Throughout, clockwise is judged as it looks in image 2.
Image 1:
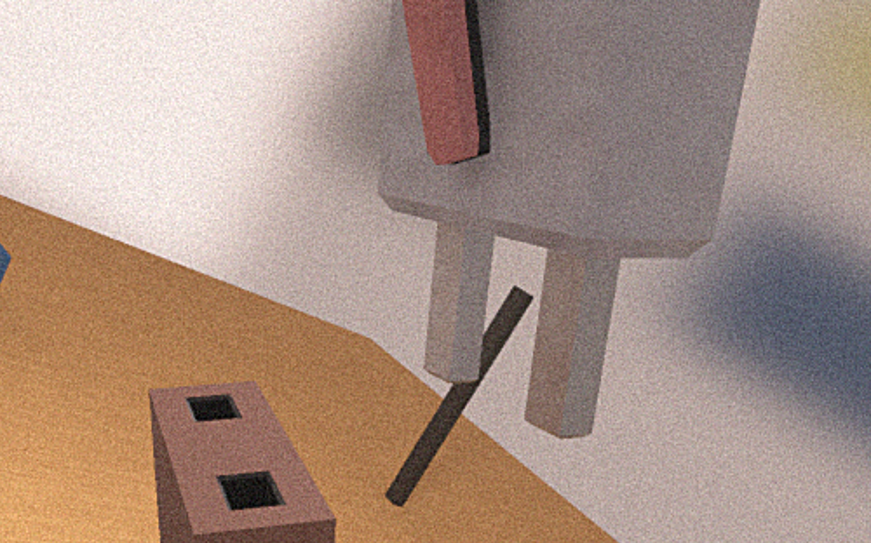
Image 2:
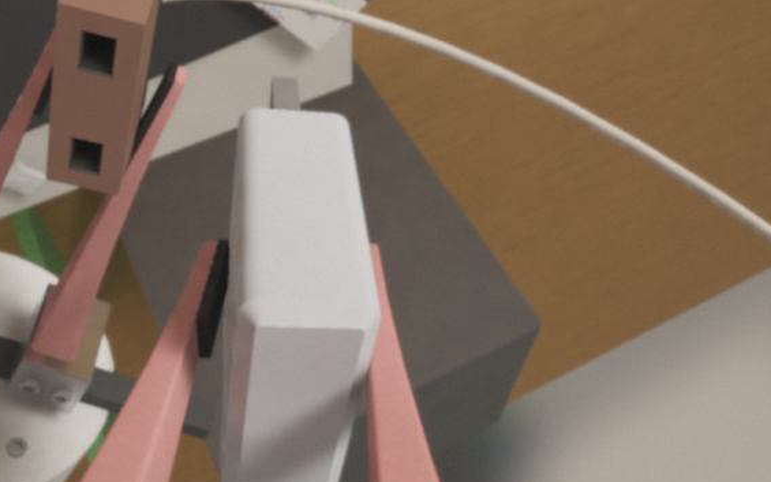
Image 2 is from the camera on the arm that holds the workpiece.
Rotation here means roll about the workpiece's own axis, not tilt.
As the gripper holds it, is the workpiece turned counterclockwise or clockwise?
Clockwise
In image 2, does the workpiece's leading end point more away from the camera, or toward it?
Away
